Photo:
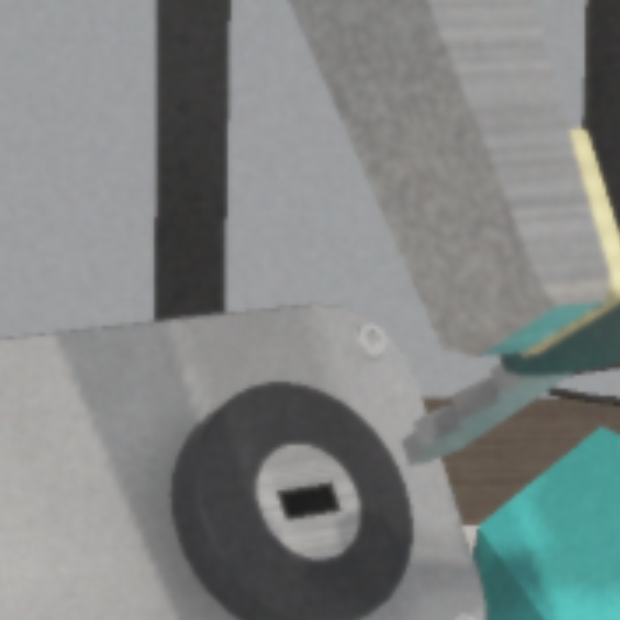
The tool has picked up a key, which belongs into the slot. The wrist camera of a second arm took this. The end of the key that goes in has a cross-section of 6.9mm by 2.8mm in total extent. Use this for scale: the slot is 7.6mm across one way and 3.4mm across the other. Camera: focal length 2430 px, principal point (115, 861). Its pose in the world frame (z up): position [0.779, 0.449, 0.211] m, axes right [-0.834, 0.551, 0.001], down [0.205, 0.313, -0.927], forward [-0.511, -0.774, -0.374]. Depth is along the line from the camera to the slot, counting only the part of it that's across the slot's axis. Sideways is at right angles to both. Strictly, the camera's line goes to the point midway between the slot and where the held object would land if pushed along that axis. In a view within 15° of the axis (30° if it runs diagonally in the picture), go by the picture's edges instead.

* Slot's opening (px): (309, 501)
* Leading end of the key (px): (412, 452)
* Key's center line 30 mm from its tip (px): (597, 324)
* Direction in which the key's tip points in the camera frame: [-0.46, 0.25, 0.85]
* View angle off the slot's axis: 39°
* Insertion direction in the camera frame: [-0.47, 0.23, 0.85]
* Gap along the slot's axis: 14 mm
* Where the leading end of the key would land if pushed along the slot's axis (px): (337, 500)

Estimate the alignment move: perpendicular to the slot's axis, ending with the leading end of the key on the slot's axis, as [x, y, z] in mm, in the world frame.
[3.7, -0.2, 0.4]

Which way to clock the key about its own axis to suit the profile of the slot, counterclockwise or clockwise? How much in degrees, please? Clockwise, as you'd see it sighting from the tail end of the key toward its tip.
Counterclockwise, 1°

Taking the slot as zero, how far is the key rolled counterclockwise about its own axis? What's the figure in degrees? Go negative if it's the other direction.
-1

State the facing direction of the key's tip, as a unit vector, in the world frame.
[0.00, -0.84, -0.55]

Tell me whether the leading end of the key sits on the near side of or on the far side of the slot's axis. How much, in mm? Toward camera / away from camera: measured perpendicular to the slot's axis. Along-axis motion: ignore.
Far side, 3 mm

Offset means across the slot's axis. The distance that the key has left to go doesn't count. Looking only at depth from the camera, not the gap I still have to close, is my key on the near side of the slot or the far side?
It's on the far side.

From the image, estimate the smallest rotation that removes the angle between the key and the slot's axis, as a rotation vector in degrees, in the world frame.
[-1, 0, 0]
